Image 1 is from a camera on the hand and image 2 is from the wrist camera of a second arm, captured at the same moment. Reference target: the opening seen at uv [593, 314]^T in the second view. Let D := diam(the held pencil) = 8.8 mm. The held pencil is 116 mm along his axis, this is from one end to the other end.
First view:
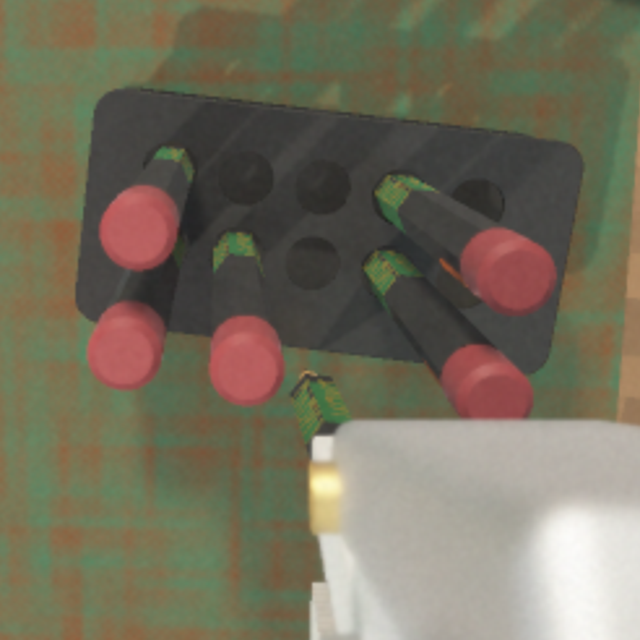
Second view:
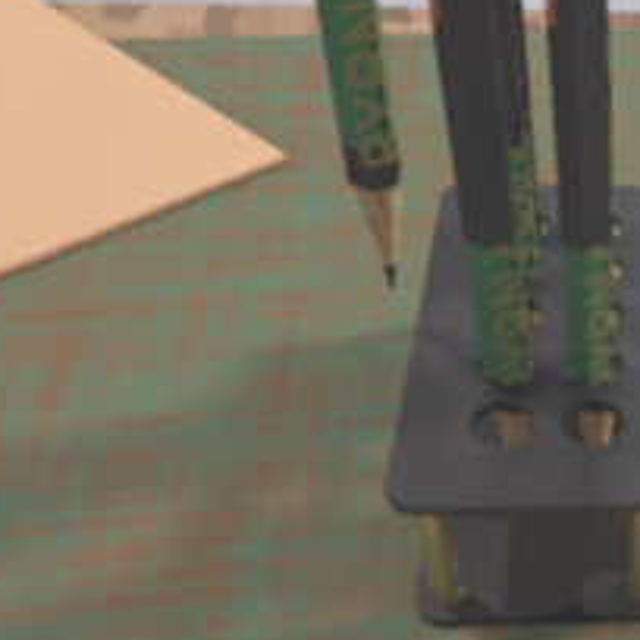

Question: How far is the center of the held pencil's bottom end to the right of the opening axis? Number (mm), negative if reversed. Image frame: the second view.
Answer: -34
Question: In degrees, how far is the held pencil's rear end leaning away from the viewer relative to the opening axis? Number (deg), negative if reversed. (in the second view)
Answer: -1
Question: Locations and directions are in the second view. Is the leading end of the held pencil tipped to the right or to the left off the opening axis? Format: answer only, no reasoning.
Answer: left
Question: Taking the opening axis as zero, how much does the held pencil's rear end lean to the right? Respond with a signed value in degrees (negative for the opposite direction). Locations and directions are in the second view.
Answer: 3
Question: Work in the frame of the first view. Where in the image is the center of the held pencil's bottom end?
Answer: x=305, y=372
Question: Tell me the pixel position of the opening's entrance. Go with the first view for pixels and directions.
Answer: x=322, y=187
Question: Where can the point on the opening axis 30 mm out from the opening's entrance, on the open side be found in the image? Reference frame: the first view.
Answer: x=338, y=205
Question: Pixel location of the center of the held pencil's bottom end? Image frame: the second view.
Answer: x=392, y=287
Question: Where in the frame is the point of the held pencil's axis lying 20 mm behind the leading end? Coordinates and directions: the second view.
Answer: x=375, y=179
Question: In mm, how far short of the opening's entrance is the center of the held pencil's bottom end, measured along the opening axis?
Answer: 6 mm
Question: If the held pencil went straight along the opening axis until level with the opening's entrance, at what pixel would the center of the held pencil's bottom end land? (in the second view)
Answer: x=399, y=317
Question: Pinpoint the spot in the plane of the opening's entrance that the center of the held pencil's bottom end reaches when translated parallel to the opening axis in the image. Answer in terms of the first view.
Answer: x=302, y=364
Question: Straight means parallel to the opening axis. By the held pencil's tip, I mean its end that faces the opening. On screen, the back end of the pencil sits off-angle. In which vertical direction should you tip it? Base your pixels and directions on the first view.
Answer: Down
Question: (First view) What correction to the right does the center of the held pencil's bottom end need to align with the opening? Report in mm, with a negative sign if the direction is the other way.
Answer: 3
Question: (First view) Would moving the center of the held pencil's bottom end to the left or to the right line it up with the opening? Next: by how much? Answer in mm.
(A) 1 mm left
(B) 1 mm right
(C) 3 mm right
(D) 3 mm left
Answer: C
